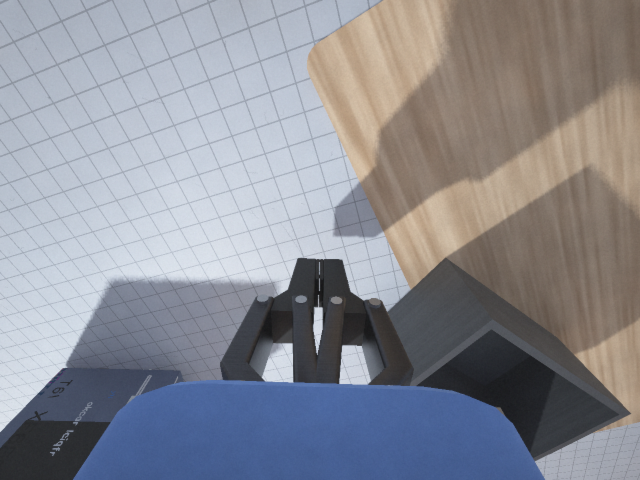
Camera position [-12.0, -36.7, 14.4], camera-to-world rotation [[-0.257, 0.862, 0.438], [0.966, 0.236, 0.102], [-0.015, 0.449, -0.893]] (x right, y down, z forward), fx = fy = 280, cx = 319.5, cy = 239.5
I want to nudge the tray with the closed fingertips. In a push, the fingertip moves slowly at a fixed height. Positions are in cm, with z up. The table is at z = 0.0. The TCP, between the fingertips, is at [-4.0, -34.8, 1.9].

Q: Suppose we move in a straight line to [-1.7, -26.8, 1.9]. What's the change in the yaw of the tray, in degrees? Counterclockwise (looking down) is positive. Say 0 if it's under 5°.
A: 0
